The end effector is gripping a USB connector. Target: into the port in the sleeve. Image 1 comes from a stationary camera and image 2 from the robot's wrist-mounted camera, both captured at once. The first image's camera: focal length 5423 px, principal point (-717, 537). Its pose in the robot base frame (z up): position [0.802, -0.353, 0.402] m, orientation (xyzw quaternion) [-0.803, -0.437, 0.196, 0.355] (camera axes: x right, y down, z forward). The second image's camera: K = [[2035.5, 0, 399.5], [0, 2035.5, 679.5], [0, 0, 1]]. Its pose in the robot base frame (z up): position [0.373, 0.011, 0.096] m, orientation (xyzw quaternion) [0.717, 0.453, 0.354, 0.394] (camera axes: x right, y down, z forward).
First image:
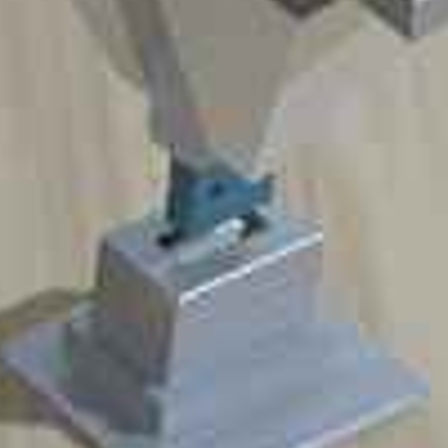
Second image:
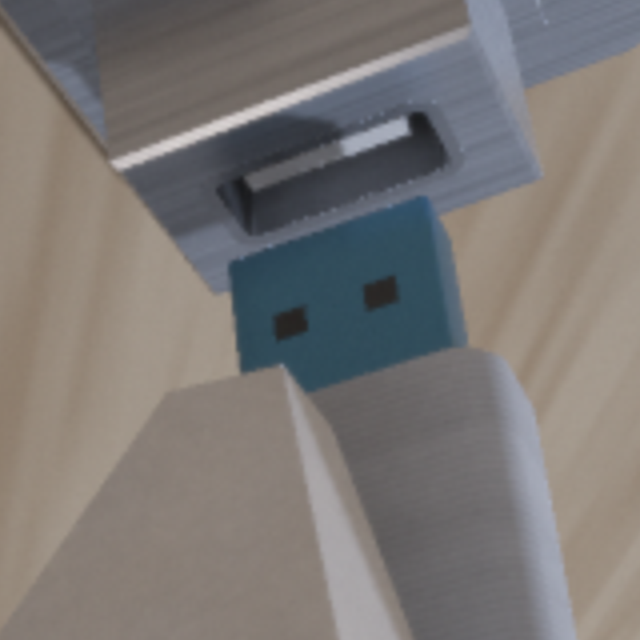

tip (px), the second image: (338, 248)
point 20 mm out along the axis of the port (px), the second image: (386, 473)
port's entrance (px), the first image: (212, 233)
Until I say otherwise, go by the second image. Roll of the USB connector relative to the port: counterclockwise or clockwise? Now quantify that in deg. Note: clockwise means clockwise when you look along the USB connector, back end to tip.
0.0 deg
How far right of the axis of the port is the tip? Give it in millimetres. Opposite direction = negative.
-0.4
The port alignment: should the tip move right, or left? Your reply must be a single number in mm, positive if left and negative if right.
-0.4
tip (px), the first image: (218, 211)
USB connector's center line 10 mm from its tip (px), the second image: (359, 395)
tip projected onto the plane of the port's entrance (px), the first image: (214, 240)
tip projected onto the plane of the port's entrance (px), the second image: (328, 191)
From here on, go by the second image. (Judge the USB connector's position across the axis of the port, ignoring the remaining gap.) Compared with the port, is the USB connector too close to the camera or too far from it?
Too far
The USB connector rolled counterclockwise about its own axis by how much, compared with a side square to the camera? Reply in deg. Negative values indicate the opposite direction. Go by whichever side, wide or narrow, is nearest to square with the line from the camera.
16.5
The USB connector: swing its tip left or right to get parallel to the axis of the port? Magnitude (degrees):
1.5 deg left
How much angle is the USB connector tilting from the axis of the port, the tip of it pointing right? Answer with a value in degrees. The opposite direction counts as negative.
1.5
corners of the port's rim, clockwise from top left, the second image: (212, 186), (423, 107), (454, 164), (249, 239)
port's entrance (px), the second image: (333, 175)
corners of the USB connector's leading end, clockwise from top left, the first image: (162, 221), (246, 182), (273, 202), (189, 241)
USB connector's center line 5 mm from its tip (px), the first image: (221, 176)
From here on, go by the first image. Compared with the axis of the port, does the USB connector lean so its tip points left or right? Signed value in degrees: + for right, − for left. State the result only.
1.6
